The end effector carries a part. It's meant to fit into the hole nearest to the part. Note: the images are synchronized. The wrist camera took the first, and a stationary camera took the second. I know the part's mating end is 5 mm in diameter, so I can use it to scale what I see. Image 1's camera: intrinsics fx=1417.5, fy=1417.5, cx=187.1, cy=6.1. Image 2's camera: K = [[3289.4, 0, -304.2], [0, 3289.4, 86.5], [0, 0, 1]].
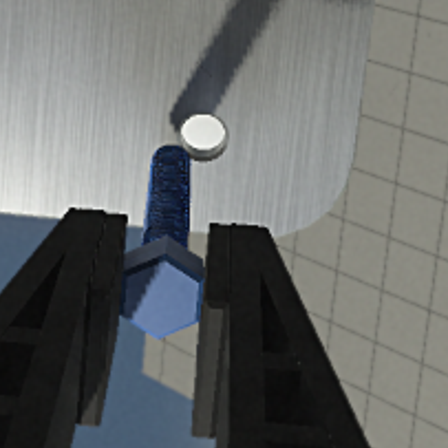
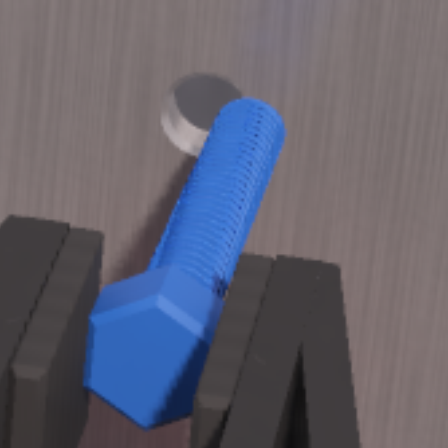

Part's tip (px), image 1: (171, 162)
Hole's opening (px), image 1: (202, 137)
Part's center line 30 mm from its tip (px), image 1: (163, 266)
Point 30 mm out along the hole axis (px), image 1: (195, 226)
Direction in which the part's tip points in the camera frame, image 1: [0.01, -0.24, 0.97]
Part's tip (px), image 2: (249, 130)
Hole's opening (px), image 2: (207, 115)
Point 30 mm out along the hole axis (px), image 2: (137, 301)
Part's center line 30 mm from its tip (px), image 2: (172, 314)
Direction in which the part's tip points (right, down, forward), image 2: [0.30, -0.36, 0.88]
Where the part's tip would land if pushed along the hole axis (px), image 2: (260, 99)
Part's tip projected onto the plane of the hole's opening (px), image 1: (173, 147)

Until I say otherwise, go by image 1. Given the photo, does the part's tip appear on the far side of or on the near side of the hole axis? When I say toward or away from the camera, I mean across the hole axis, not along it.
Far side

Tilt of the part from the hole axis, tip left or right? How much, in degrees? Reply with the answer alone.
Left, 1.5°

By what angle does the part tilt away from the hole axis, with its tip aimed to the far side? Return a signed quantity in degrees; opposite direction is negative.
-1.1

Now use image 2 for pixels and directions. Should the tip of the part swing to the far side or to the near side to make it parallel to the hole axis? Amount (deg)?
Near side, 0.8°
